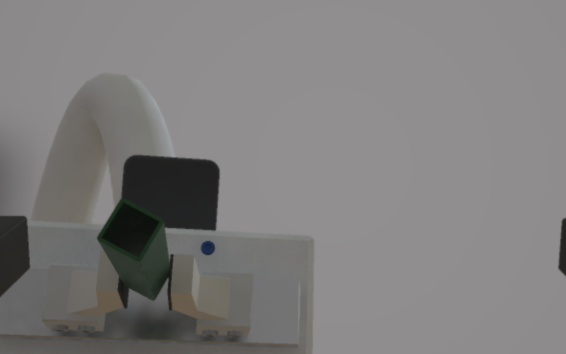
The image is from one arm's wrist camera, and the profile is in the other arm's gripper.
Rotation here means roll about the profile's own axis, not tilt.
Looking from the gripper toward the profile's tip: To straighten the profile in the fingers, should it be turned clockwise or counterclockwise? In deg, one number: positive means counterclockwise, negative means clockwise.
-25
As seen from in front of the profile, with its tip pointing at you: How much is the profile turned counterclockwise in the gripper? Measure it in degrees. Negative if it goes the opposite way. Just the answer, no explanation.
-25
